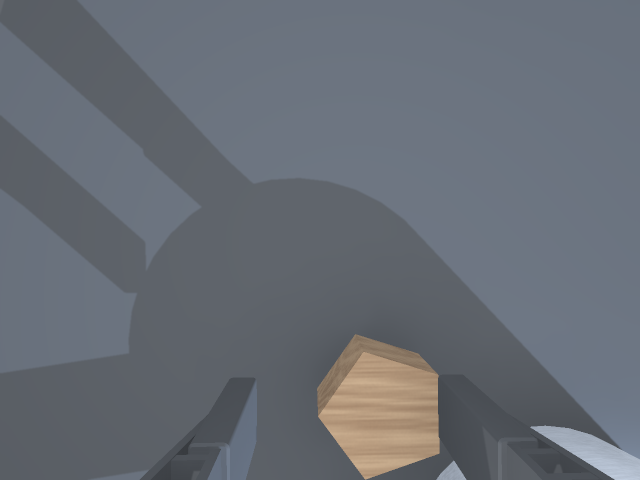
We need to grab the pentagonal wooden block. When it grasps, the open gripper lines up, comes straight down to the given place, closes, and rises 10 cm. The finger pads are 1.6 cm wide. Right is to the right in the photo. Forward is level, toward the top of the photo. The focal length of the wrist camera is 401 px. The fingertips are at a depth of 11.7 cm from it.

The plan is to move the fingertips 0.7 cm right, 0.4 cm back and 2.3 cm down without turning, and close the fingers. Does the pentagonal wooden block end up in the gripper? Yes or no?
Yes

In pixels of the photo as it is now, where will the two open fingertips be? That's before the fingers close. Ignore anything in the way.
(286, 392) and (437, 389)

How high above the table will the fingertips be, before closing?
0.9 cm
